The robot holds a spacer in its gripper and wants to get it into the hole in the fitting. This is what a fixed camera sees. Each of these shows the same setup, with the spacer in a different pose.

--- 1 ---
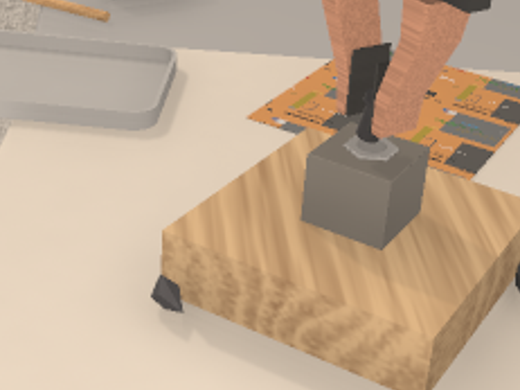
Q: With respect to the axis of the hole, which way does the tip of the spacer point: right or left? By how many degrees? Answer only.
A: Left, 11°

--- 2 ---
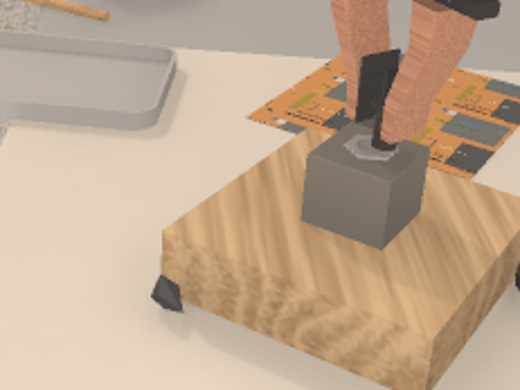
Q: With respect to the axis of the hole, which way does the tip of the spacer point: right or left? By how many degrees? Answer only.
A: Left, 1°

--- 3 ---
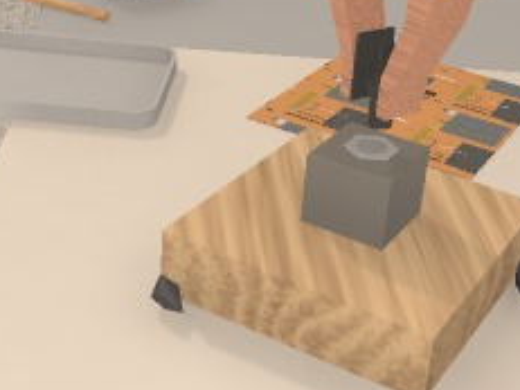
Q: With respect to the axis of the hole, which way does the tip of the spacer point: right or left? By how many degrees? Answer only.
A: 0°

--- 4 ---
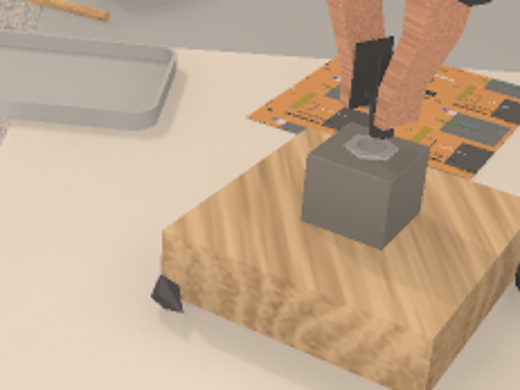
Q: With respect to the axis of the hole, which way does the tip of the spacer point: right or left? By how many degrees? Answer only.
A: Right, 5°

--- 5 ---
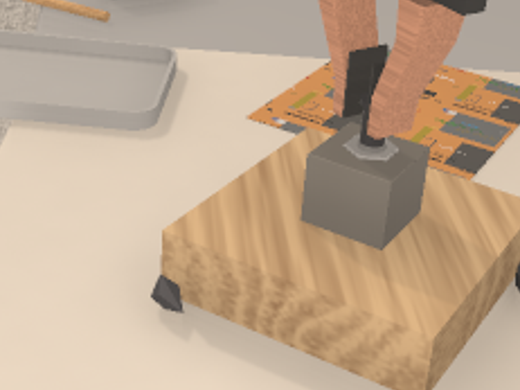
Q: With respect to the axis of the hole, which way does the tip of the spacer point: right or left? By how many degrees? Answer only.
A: 0°

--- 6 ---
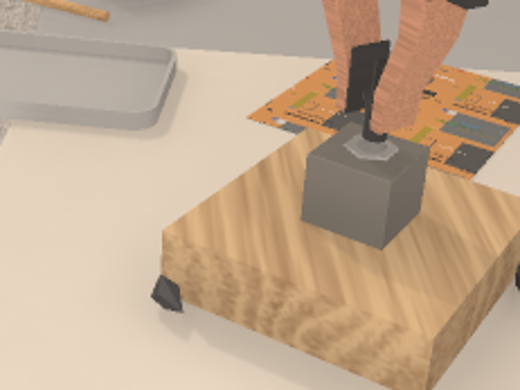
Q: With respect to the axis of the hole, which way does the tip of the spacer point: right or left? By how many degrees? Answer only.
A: 0°

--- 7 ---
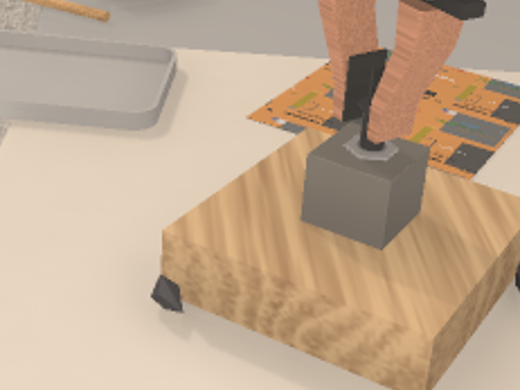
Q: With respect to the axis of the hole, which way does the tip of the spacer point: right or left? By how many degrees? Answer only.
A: 0°

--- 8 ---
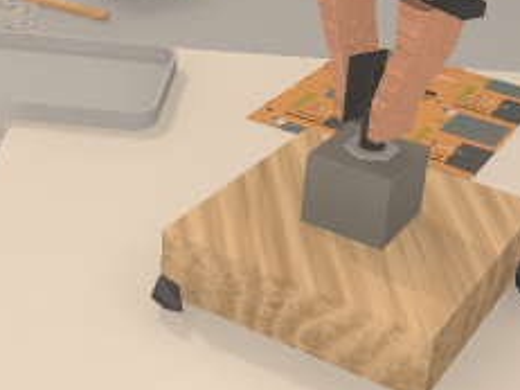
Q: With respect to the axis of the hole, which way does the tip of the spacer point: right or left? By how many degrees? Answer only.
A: 0°
